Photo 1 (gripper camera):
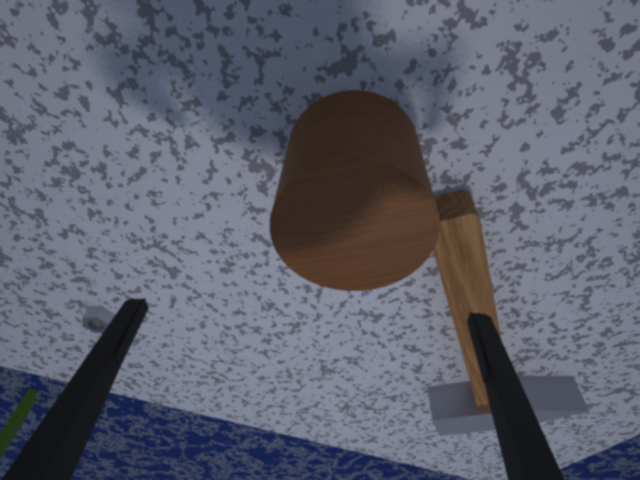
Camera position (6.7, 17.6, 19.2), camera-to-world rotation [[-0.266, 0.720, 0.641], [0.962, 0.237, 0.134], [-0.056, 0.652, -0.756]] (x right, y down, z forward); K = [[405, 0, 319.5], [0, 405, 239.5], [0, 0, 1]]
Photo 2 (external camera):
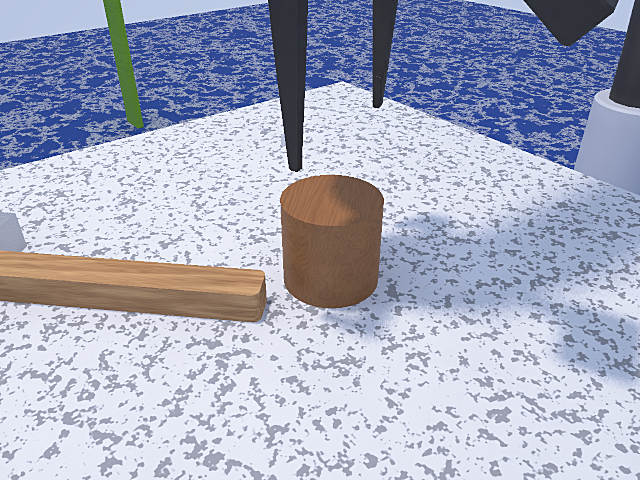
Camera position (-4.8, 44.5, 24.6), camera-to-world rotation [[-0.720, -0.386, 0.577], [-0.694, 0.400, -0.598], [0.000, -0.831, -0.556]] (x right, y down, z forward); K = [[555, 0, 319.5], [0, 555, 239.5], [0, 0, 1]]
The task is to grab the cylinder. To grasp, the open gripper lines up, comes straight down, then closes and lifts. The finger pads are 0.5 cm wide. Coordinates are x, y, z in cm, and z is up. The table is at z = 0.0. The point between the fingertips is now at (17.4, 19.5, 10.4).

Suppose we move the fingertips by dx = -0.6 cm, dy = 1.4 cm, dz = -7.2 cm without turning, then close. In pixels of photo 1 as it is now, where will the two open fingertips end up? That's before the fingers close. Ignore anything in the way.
(234, 185) and (468, 192)

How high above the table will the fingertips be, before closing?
3.2 cm

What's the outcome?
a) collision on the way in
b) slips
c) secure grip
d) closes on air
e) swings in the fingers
c
